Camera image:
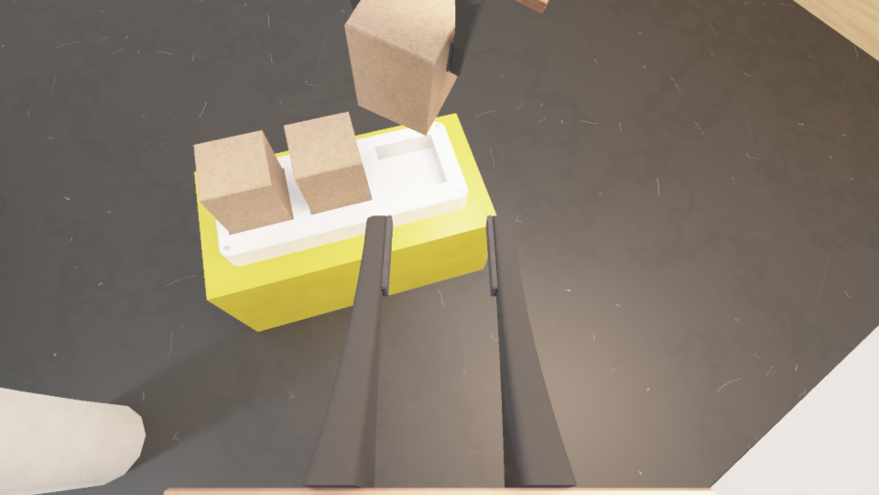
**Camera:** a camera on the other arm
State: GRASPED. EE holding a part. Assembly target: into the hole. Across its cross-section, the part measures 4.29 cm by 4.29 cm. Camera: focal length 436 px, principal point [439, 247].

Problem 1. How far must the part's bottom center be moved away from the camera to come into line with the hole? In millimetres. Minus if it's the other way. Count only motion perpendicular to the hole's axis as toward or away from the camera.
+4.4
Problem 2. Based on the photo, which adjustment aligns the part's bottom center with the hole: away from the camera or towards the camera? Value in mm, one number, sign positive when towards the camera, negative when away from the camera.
-4.4
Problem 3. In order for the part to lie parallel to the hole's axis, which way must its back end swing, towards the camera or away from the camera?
Away
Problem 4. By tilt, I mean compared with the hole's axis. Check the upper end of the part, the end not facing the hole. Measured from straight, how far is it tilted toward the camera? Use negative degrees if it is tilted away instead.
9°
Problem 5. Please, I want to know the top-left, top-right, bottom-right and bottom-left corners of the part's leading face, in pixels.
[392, 51], [454, 79], [425, 135], [360, 105]
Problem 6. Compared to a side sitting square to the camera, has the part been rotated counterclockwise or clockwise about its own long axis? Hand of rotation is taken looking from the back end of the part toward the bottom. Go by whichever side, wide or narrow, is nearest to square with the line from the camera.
Clockwise
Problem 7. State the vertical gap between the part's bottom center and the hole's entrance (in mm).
79.5
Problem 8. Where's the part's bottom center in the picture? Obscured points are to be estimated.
[408, 92]
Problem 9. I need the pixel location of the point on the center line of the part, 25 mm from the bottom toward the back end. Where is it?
[409, 64]
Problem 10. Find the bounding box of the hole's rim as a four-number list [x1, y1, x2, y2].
[374, 134, 447, 196]
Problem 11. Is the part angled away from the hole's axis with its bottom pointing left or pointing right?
Left
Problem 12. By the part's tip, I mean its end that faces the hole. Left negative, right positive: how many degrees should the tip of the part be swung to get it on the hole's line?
2°
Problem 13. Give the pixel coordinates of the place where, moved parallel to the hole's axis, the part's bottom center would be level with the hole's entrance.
[412, 168]
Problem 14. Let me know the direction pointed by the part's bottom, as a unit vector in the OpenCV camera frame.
[-0.08, 0.25, 0.96]
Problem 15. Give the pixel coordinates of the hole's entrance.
[410, 164]
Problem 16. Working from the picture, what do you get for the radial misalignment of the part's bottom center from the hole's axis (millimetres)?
4.6
